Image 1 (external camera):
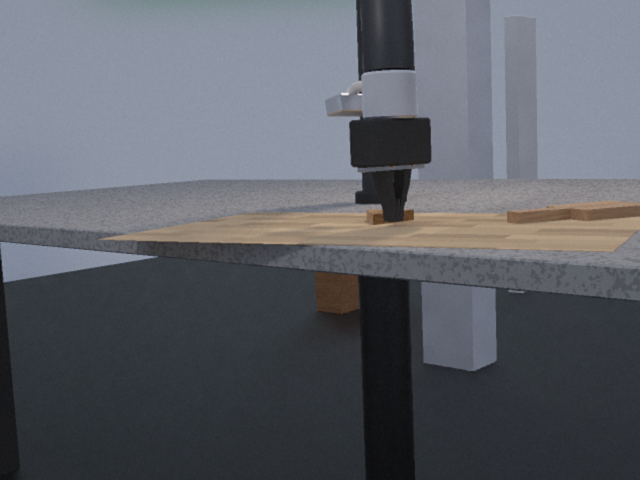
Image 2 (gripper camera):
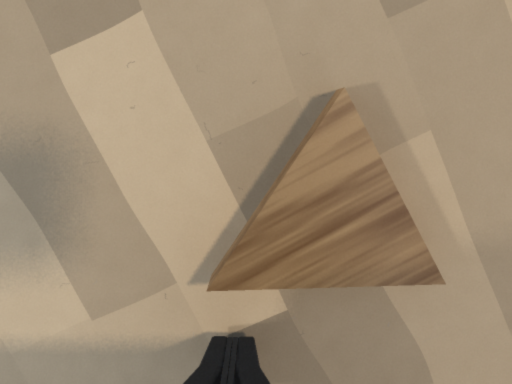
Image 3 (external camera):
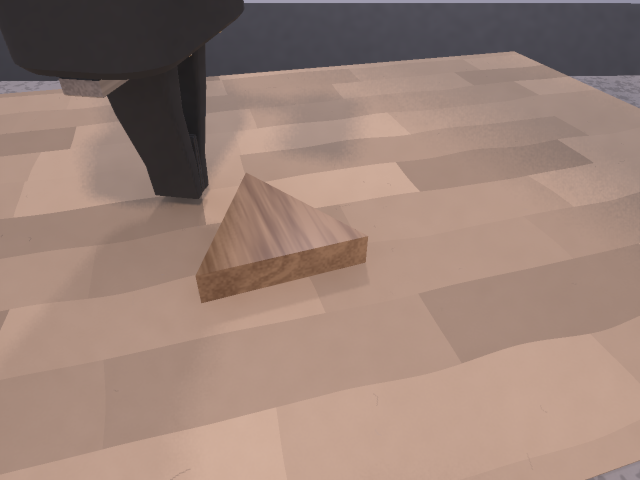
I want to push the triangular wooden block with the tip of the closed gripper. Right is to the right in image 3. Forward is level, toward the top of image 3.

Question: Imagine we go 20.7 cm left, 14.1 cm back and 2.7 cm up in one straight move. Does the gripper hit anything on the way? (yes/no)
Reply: no
